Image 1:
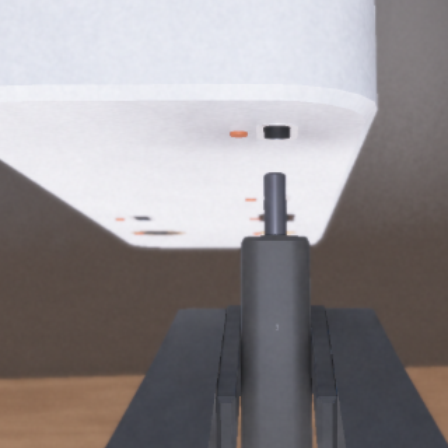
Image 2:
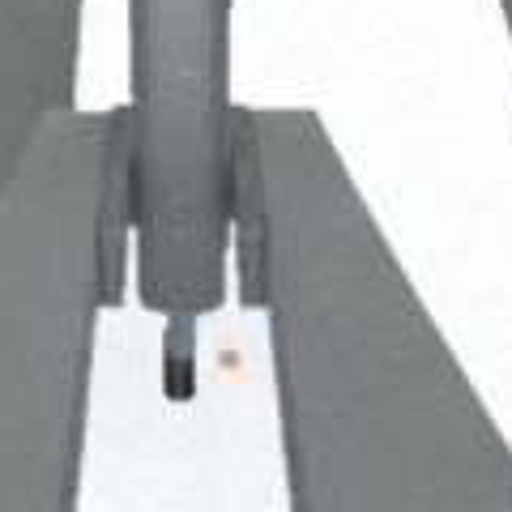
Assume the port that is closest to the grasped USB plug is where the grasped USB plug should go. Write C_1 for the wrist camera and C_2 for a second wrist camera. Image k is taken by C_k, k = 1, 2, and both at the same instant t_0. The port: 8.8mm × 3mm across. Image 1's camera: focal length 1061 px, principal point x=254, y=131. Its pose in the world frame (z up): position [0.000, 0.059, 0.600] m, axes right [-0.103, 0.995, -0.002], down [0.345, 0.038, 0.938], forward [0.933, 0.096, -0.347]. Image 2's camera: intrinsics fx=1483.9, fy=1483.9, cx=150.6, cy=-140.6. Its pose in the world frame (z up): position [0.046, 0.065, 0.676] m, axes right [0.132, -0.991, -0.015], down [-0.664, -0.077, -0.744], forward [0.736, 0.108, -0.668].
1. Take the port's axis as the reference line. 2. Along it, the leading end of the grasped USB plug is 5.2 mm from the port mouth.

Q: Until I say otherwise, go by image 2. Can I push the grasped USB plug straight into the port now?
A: Yes. It's lined up and straight, so push it straight in.
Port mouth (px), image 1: x=277, y=132
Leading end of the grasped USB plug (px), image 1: x=274, y=177
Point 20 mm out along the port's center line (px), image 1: x=278, y=312
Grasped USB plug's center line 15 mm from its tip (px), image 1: x=275, y=313
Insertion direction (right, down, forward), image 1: [0.00, -0.98, 0.19]
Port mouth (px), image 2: x=179, y=361
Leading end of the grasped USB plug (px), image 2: x=182, y=320
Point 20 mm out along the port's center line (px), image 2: x=178, y=194
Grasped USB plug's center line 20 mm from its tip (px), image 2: x=180, y=147
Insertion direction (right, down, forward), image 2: [0.01, 0.84, 0.54]
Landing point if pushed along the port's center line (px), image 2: x=182, y=361
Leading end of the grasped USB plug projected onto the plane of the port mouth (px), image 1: x=274, y=132
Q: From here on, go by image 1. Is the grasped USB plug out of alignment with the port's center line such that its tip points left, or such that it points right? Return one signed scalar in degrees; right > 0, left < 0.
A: 0
